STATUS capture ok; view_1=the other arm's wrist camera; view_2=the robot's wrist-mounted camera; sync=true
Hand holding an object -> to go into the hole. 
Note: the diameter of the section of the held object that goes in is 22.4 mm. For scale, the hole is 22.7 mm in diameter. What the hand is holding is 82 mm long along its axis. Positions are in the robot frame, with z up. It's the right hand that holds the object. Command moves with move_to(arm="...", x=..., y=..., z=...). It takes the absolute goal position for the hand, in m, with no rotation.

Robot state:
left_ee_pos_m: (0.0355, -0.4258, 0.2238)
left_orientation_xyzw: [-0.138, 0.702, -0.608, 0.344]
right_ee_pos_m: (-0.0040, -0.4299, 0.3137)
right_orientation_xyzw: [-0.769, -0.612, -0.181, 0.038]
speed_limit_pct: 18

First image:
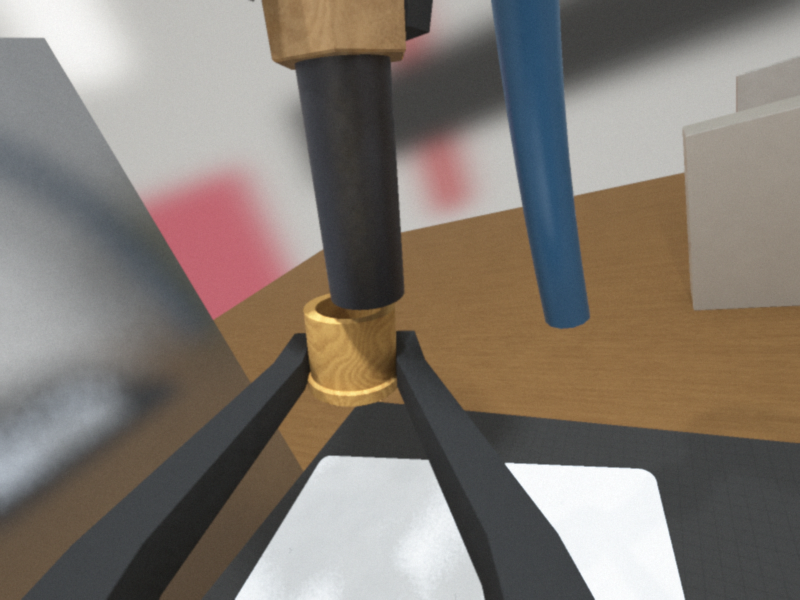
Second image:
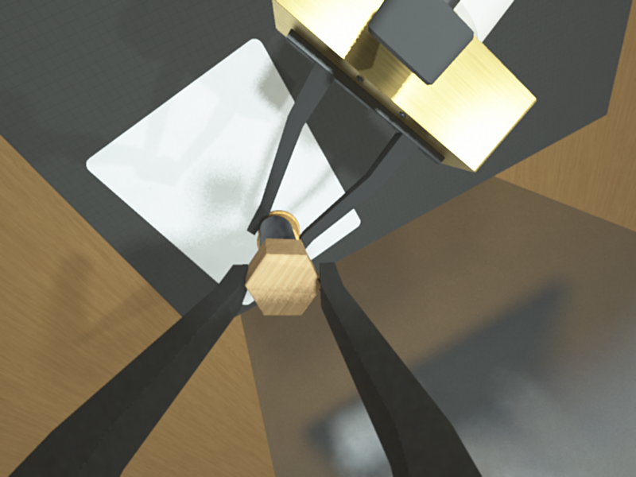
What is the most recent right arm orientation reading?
[-0.769, -0.612, -0.181, 0.038]
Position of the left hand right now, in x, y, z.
(0.0355, -0.4258, 0.2238)
